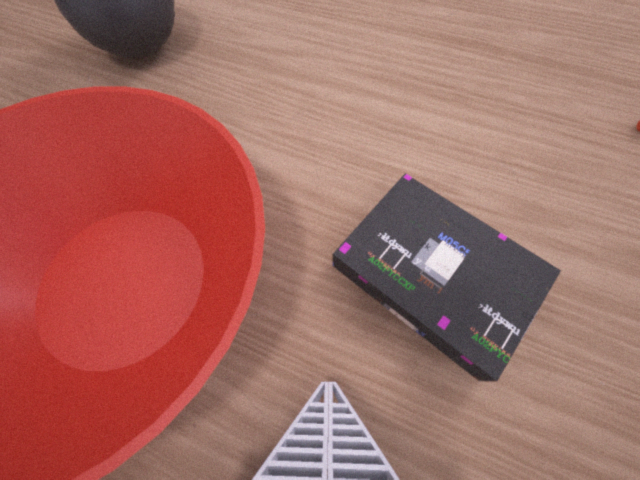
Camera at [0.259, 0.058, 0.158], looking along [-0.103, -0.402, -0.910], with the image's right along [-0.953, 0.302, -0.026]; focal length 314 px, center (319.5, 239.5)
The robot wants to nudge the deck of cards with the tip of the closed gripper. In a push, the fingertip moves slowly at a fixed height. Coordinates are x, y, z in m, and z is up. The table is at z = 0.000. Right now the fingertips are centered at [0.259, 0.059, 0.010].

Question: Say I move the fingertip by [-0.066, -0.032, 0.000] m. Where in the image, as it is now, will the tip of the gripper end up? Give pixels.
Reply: [437, 270]

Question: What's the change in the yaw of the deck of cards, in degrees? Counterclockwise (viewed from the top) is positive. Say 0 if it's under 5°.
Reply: 0
